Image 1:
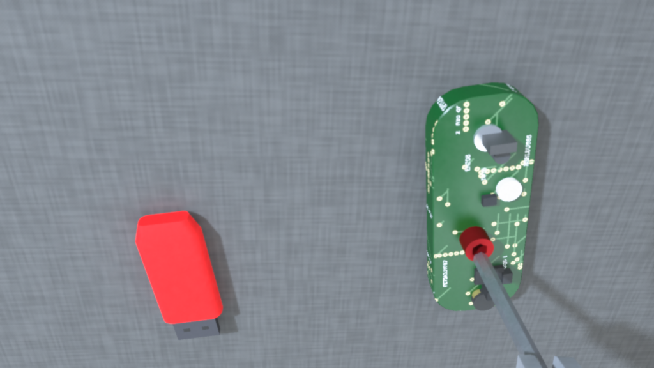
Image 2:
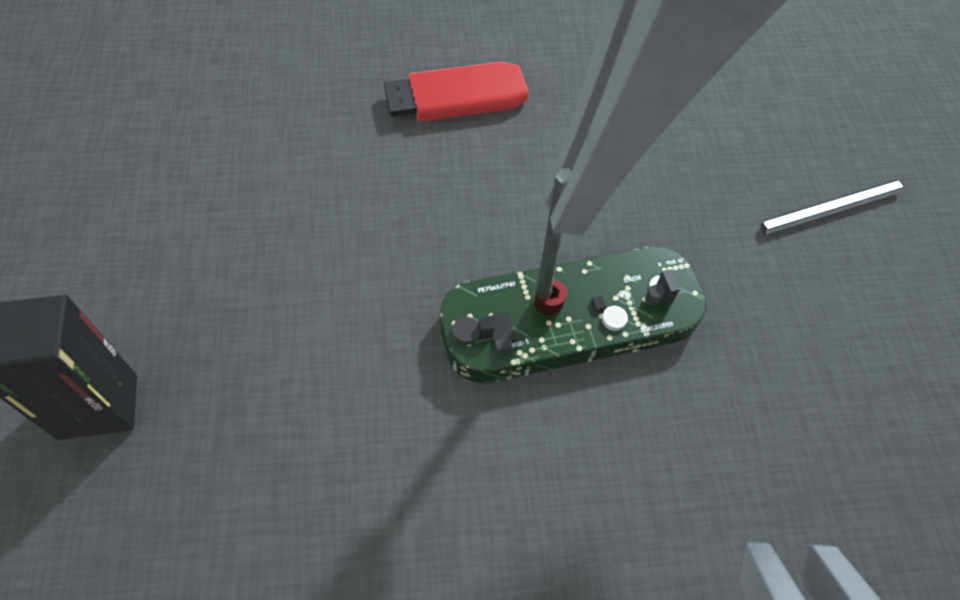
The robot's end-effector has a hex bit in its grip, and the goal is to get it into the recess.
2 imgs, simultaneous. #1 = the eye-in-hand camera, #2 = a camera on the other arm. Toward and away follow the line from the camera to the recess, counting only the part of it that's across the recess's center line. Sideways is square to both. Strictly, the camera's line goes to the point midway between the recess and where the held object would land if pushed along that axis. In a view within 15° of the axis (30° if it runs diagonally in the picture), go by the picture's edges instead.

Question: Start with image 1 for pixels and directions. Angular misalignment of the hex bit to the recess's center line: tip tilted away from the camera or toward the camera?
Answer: Toward
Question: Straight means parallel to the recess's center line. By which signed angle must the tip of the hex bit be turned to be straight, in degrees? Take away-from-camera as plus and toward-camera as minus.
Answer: +3°
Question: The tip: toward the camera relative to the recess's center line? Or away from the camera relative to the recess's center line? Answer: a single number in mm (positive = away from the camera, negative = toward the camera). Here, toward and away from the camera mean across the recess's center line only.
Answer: 2.2
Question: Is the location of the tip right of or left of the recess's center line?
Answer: Left
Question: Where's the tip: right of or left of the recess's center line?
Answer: Left
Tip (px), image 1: (479, 257)
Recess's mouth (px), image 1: (479, 250)
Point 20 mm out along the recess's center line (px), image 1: (504, 298)
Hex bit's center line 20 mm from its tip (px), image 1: (505, 308)
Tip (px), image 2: (543, 293)
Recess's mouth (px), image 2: (551, 292)
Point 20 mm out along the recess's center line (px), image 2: (562, 252)
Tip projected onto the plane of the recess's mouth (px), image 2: (543, 293)
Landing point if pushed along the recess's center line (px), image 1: (479, 256)
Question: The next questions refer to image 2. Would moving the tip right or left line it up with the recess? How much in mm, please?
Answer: 2.1 mm right
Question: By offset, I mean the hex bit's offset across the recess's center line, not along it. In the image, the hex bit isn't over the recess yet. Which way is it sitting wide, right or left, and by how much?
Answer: Left, 2.1 mm
